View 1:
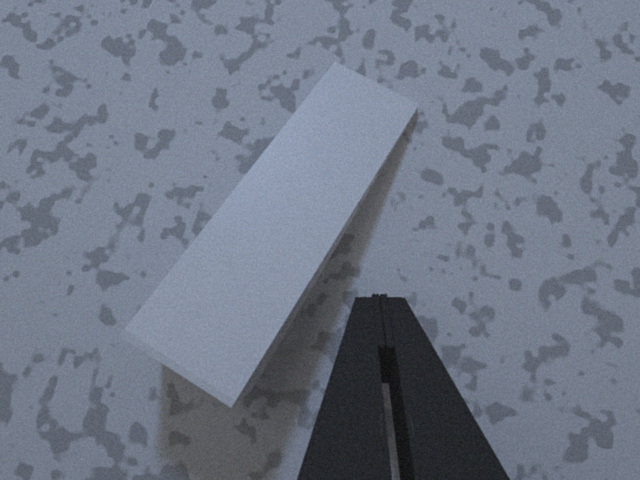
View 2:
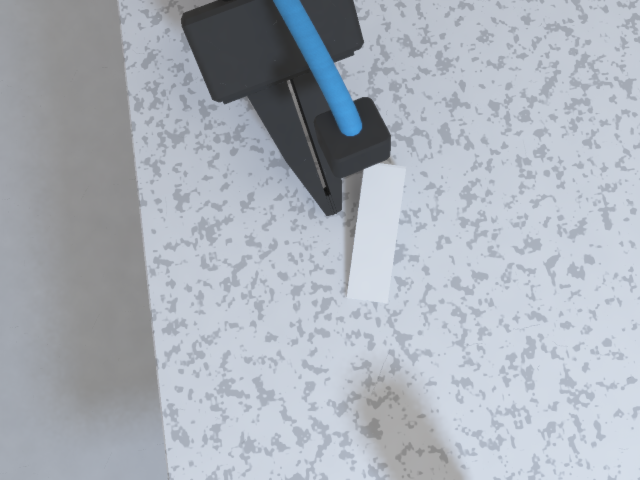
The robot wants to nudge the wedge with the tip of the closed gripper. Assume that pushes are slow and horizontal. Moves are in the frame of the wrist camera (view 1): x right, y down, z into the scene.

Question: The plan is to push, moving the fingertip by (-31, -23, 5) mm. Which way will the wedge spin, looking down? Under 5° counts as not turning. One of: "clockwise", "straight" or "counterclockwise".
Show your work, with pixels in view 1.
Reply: The push goes from (377, 312) to (280, 239).
In view 1, it goes mostly left.
The center of mass is at (269, 247).
The push's line passes above the center of mass.
Pushing left, above the center of mass, turns it counterclockwise.
Answer: counterclockwise
